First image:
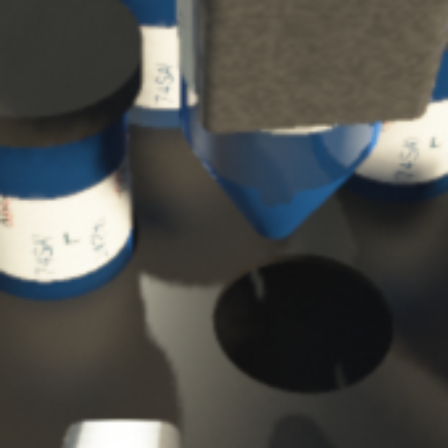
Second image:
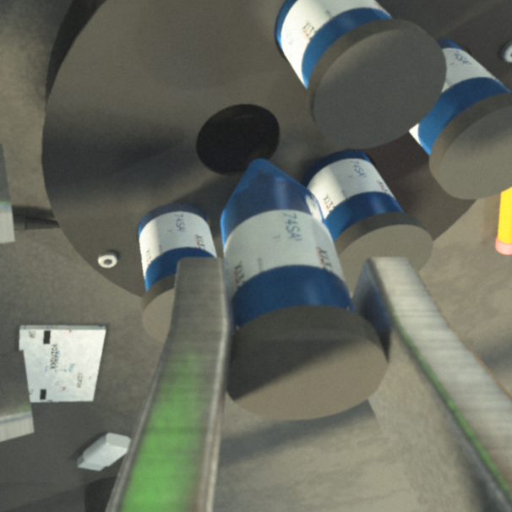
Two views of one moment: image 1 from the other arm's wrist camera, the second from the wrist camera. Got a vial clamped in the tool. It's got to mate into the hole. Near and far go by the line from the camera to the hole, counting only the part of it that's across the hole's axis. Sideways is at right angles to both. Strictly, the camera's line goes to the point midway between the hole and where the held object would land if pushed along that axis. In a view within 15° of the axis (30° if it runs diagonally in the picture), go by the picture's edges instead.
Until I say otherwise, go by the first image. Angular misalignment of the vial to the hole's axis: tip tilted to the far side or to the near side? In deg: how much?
Far side, 7.7 degrees
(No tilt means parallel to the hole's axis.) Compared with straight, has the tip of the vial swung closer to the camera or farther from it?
farther
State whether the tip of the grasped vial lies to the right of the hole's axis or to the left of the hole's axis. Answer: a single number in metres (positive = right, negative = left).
-0.0059
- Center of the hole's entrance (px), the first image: (303, 320)
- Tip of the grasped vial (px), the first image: (273, 220)
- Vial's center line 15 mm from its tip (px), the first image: (278, 151)
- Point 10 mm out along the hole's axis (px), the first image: (308, 276)
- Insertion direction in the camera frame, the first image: [-0.04, 0.64, 0.77]
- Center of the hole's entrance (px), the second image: (238, 141)
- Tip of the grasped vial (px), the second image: (259, 167)
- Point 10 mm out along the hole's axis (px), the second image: (245, 160)
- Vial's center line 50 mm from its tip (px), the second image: (288, 303)
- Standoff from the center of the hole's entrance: 0.0215 m
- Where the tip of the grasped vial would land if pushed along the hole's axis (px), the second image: (242, 125)
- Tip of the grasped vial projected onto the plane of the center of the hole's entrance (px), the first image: (264, 319)
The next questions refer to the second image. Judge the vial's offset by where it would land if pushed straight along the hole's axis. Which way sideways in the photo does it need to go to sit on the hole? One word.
left
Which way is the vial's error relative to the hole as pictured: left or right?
Right
